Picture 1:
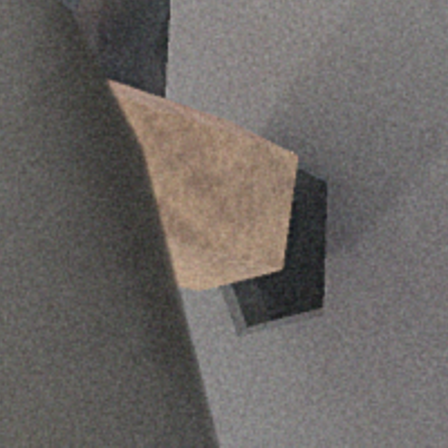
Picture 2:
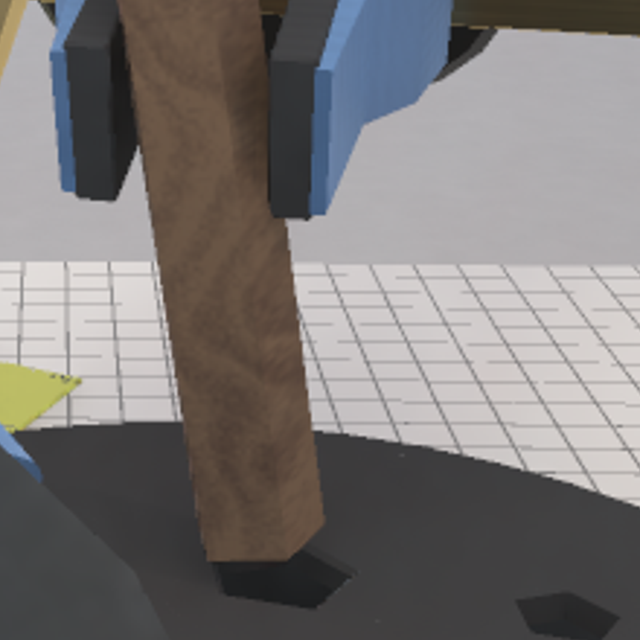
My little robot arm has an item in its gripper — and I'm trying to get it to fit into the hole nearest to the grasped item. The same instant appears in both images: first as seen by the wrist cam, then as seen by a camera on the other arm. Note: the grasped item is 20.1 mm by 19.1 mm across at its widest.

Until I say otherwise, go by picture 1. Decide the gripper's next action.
Swing the item's tail end 9 degrees down in the image and 6 degrees away from the camera, pivoting on its tip. Shift the item 3.1 mm down in the image and 1.9 mm away from the camera. Then guide it straight in.
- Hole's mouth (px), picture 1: (263, 236)
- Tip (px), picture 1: (236, 206)
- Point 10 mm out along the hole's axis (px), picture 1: (194, 232)
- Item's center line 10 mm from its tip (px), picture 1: (172, 187)
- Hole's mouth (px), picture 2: (278, 570)
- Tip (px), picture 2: (257, 537)
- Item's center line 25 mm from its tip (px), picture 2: (236, 390)
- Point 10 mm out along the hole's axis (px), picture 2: (283, 514)
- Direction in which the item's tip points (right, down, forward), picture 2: [0.19, 0.91, 0.37]
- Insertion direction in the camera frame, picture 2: [0.01, 0.91, 0.43]
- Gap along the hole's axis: 5.6 mm
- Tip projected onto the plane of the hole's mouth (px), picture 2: (255, 568)
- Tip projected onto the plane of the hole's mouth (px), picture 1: (275, 209)
